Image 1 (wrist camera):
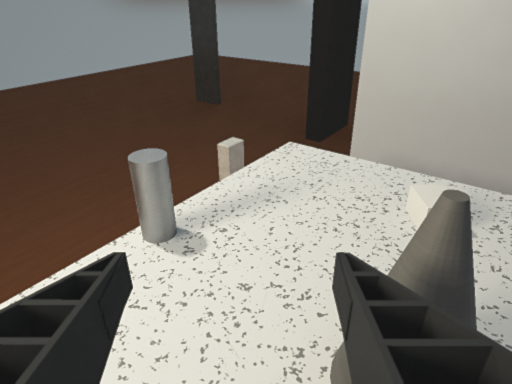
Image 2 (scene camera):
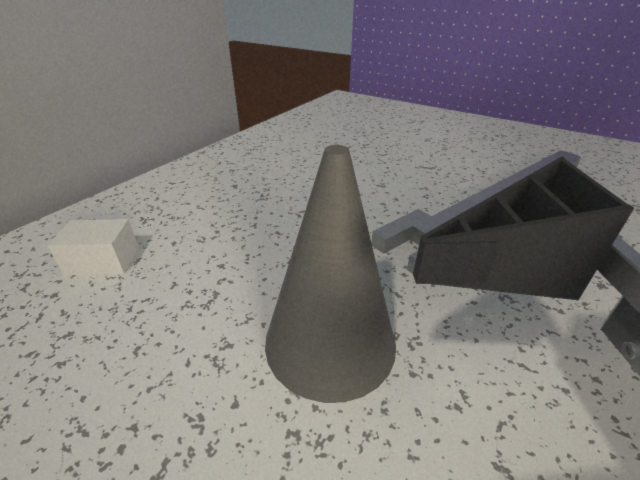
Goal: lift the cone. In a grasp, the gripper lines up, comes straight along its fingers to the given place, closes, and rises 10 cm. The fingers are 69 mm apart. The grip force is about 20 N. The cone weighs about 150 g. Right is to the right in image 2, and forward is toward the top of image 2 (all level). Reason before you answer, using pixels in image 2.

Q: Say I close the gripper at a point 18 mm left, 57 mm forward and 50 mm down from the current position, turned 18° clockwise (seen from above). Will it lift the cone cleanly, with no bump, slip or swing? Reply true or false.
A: Open fingertips: [331, 391] and [364, 267]
Their height above the table: 44 mm
Way in: a finger hits the cone at [378, 281].
Answer: false
